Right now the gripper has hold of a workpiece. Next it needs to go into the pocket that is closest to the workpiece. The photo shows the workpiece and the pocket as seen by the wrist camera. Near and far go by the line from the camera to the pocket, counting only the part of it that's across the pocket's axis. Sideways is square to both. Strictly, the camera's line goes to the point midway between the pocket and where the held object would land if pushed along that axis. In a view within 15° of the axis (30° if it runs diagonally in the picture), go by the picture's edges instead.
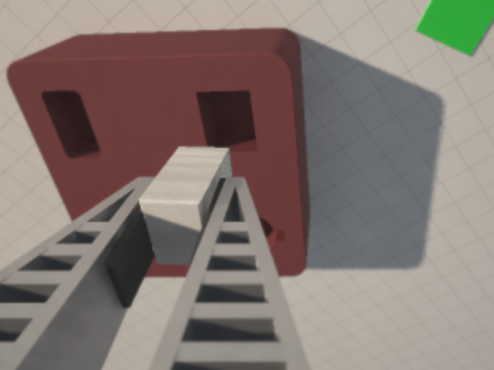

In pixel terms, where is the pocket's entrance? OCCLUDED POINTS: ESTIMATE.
(227, 122)
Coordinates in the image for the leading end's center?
(209, 175)
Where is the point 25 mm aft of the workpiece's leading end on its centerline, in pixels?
(177, 234)
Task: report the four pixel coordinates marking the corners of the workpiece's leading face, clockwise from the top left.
(182, 147), (227, 148), (234, 202), (192, 200)
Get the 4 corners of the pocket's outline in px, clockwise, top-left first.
(195, 91), (249, 90), (257, 151), (208, 152)
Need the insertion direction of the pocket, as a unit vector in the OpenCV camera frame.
[0.04, -0.53, 0.85]
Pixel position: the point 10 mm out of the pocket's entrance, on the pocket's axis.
(221, 135)
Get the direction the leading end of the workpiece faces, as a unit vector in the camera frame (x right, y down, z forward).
[0.05, -0.51, 0.86]
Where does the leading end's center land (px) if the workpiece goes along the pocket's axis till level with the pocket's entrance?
(236, 121)
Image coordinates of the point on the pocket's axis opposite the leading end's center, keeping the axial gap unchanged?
(198, 177)
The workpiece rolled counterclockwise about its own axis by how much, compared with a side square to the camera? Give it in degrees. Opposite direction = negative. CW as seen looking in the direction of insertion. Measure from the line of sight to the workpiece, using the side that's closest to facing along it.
31.1
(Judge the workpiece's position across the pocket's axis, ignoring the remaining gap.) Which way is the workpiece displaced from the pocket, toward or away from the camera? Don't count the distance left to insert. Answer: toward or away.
toward
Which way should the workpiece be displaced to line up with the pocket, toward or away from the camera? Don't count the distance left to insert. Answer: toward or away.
away
